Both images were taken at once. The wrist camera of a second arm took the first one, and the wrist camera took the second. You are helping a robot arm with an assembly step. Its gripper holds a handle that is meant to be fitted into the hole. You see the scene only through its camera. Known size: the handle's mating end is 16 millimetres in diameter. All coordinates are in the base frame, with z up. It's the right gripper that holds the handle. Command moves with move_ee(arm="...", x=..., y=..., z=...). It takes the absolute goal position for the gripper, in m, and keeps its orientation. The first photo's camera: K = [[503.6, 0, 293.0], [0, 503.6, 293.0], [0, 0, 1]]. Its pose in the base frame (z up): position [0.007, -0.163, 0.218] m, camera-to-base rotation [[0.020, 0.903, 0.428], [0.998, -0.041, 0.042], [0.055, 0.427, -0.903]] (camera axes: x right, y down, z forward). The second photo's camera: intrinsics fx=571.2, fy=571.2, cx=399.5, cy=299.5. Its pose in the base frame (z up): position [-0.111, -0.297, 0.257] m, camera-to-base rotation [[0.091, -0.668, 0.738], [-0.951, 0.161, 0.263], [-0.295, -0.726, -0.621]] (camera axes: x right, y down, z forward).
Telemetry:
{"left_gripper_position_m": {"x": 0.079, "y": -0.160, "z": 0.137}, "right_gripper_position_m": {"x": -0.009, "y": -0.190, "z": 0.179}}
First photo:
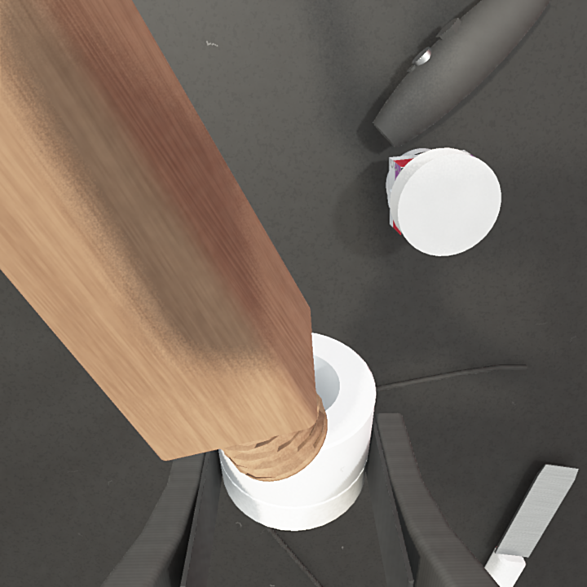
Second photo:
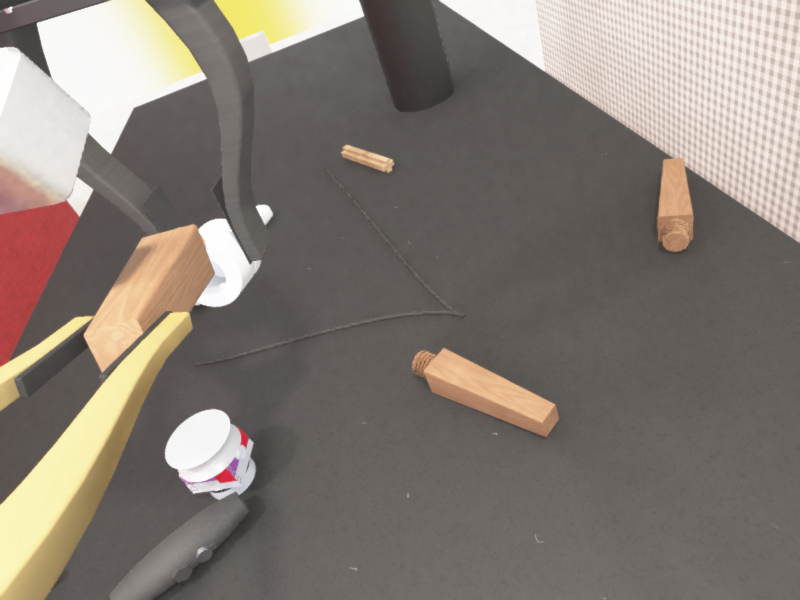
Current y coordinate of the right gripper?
-0.190

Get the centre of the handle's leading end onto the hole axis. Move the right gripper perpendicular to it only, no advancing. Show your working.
Now at {"x": -0.009, "y": -0.190, "z": 0.179}
Move by {"x": -0.003, "y": 0.003, "z": -0.016}
x: -0.009 - 0.003 = -0.012
y: -0.190 + 0.003 = -0.187
z: 0.179 - 0.016 = 0.163
Answer: move_ee(arm="right", x=-0.012, y=-0.187, z=0.163)

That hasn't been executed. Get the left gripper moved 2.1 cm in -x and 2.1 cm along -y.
move_ee(arm="left", x=0.058, y=-0.181, z=0.137)
